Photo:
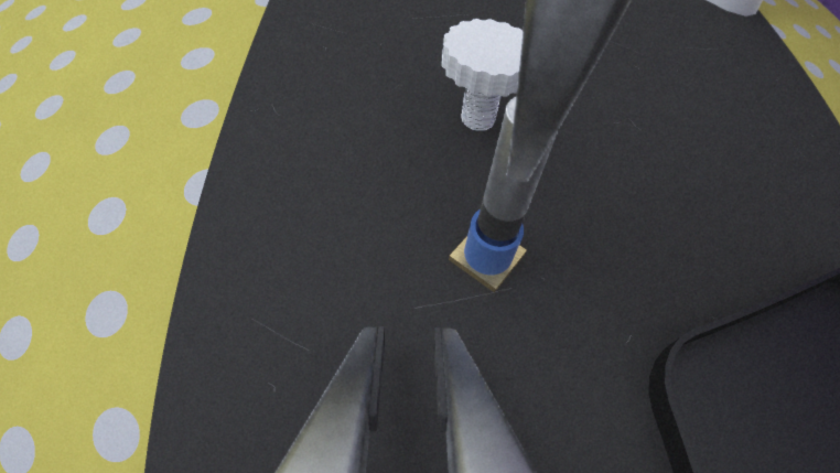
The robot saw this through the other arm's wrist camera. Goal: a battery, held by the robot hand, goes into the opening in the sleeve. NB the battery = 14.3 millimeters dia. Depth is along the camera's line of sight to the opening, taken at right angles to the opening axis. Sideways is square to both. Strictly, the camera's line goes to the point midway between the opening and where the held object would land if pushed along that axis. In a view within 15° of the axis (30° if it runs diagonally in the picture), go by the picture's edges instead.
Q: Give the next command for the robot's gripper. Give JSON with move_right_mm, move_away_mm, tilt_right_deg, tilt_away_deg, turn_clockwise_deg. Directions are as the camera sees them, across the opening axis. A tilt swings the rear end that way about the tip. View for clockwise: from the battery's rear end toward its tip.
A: {"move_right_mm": 0.0, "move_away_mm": 0.0, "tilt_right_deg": 0, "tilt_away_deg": 0, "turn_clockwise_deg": 0}
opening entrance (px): (497, 227)
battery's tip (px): (498, 223)
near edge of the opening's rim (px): (491, 245)
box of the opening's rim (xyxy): [475, 209, 519, 246]
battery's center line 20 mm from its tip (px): (511, 185)
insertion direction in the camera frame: [-0.03, 0.54, 0.84]
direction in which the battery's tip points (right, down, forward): [-0.03, 0.54, 0.84]
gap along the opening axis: 2.6 mm
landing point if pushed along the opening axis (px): (497, 227)
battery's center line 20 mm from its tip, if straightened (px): (511, 185)
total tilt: 0°
